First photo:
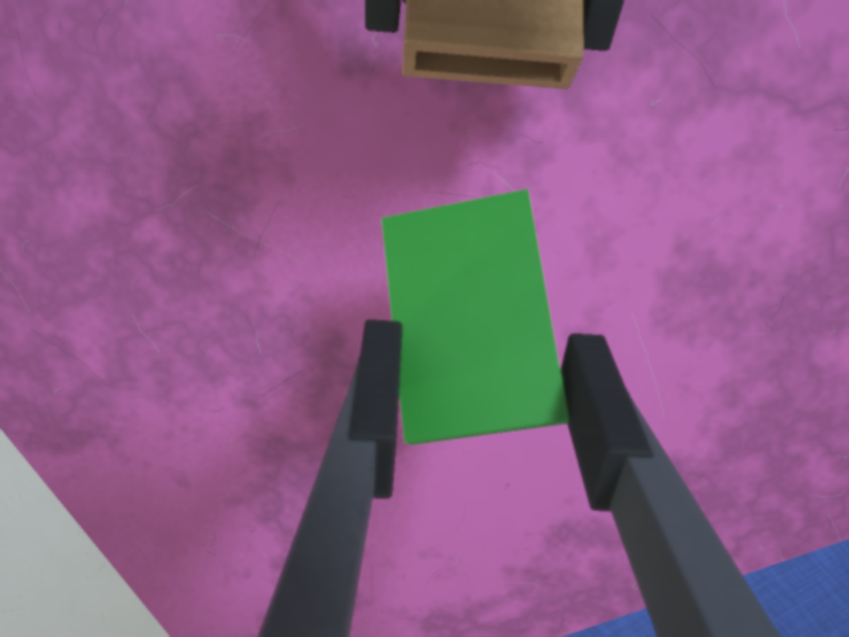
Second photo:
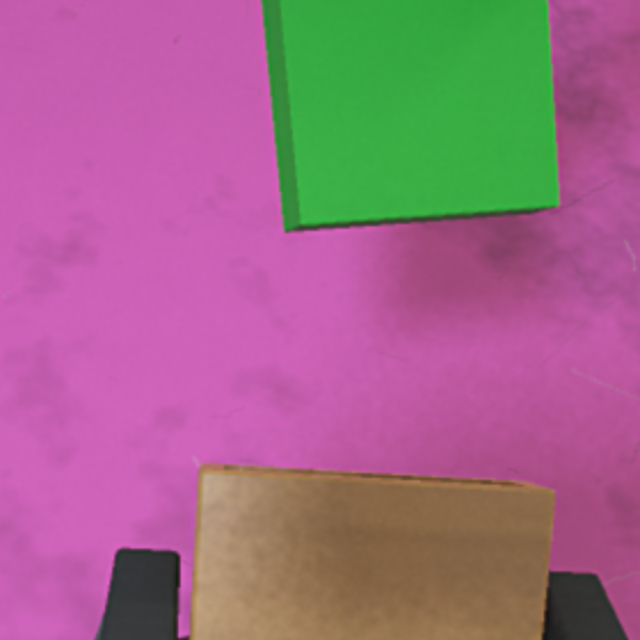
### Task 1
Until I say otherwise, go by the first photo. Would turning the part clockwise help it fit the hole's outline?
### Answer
Yes.
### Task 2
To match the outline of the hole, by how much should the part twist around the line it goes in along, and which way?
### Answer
Clockwise, 15.2°.
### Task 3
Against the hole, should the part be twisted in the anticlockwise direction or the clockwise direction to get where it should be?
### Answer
clockwise
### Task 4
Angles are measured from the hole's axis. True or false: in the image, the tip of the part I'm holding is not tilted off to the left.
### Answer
False
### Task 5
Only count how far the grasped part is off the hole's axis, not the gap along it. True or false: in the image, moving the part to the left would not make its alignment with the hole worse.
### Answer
False
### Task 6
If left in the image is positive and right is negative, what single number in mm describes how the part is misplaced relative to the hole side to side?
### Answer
+6.5 mm
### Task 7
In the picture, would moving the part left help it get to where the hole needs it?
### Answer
No
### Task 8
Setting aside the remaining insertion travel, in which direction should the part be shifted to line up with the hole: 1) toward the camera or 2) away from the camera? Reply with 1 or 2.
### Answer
1
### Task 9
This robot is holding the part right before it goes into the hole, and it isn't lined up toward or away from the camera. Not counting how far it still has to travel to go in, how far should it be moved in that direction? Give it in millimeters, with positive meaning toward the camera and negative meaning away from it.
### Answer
+9.9 mm
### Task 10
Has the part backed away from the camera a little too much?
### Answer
Yes
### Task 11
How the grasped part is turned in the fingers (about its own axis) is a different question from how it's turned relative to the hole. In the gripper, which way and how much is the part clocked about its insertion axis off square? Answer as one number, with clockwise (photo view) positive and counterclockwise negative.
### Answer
-15.3°
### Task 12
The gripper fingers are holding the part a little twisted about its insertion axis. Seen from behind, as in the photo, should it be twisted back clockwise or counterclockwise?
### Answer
Clockwise
